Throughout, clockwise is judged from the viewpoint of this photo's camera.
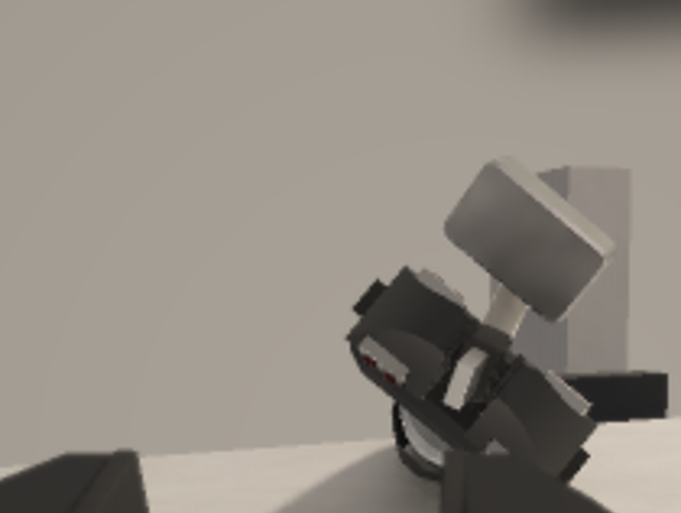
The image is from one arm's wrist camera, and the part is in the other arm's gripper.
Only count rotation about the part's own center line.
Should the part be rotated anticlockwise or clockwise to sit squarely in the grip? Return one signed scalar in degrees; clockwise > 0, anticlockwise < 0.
16.1
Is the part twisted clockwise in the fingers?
no
